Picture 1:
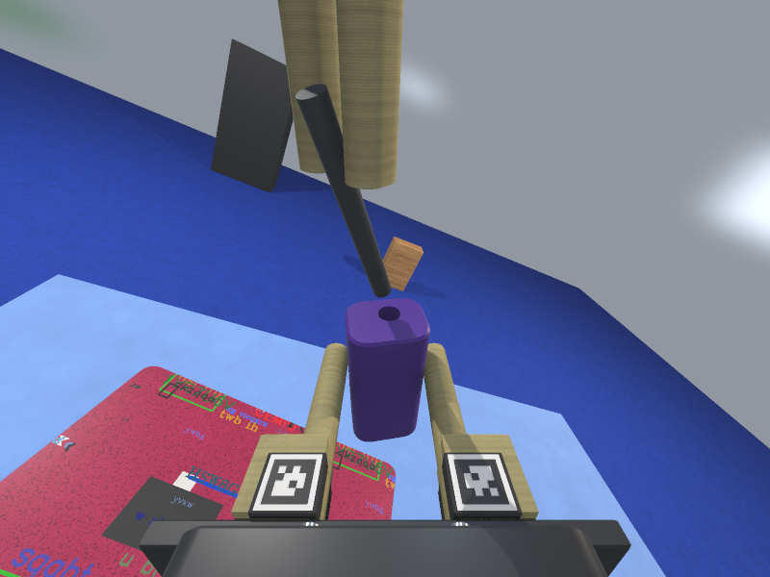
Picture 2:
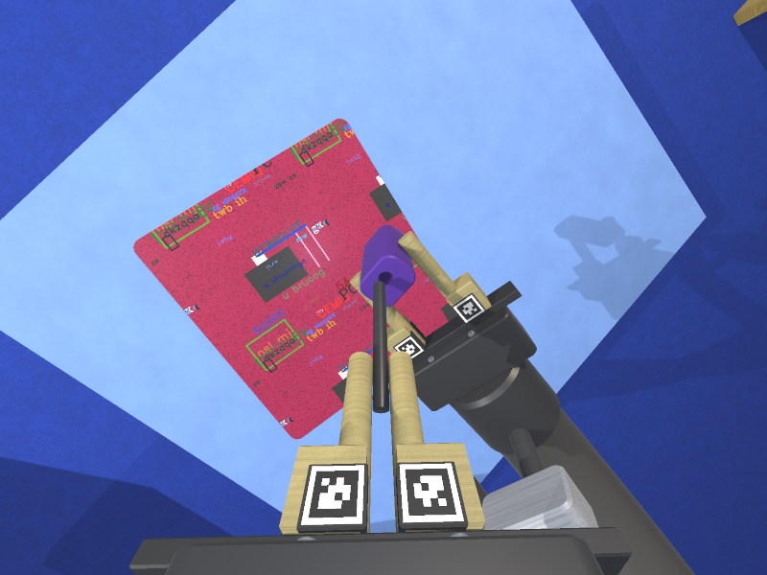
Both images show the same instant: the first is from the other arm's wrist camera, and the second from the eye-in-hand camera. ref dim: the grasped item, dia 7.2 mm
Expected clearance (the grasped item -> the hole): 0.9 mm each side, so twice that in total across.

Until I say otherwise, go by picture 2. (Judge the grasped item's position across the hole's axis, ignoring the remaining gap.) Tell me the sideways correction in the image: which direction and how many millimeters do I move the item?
Right, 4.0 mm
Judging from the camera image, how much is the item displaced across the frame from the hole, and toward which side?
4.0 mm toward the left
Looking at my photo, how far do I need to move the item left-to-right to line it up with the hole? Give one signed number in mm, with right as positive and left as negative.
+4.0 mm
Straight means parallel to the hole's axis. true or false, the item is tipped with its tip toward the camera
true
